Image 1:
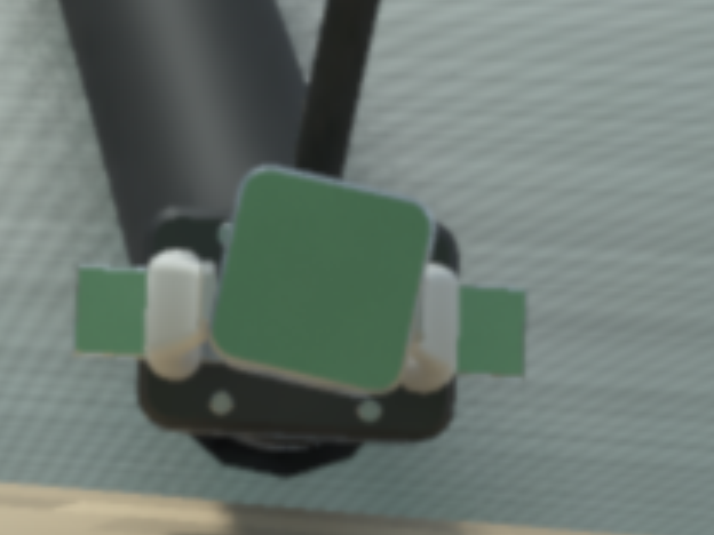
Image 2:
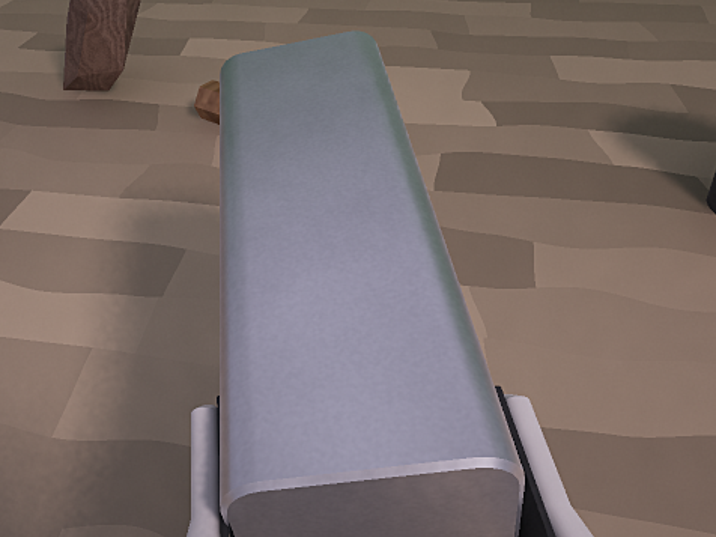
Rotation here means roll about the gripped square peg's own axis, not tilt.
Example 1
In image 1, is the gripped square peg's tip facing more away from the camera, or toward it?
toward

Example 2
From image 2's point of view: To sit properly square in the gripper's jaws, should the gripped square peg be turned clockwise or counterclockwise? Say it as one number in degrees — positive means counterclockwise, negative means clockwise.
-10

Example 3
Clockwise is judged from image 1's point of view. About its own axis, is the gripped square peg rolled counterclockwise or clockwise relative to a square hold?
clockwise
